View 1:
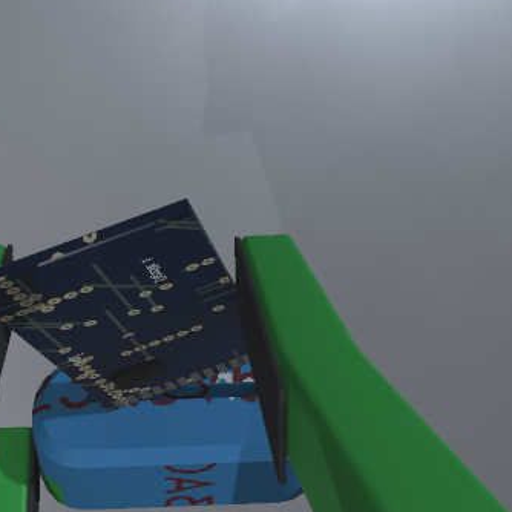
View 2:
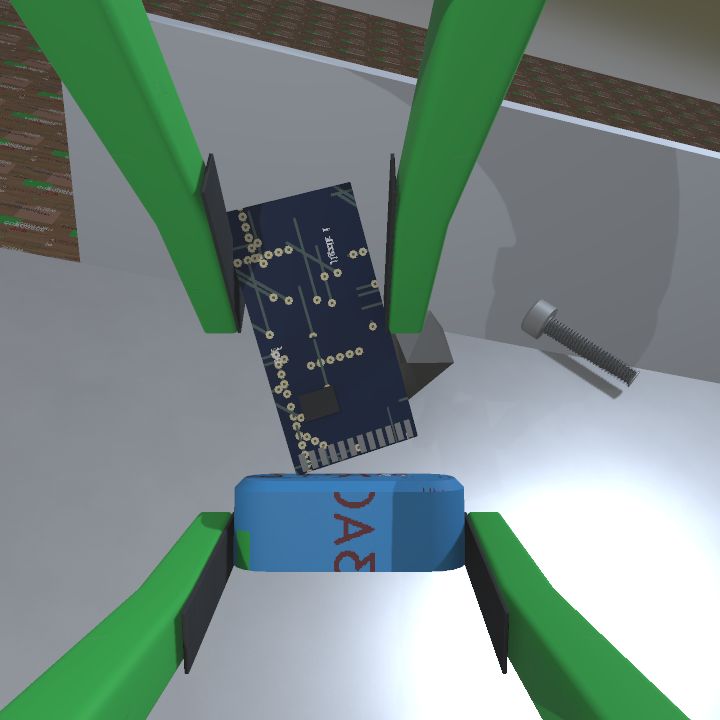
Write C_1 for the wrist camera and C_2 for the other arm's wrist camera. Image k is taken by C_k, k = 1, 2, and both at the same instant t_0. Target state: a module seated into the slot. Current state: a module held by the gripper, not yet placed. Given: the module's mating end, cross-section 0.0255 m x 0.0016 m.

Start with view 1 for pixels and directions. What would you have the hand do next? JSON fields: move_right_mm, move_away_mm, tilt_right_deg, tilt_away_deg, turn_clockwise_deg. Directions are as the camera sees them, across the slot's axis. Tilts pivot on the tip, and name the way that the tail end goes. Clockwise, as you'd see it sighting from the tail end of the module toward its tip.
{"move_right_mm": -2.2, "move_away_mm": 0.0, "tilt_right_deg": 14, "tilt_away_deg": 14, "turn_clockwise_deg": 11}
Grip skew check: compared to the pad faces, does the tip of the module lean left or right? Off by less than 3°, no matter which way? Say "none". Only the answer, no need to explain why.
Right
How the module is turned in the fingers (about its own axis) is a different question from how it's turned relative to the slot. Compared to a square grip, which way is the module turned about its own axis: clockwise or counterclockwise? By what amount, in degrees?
Counterclockwise, 12°
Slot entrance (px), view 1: [174, 391]
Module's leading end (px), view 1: [190, 378]
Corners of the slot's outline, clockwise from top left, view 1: [88, 387], [260, 381], [262, 396], [88, 402]
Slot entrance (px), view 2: [346, 476]
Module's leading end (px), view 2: [357, 455]
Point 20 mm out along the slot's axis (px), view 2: [346, 376]
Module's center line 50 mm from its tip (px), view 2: [288, 207]
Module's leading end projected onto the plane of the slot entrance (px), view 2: [357, 476]
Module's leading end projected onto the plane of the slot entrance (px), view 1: [189, 392]
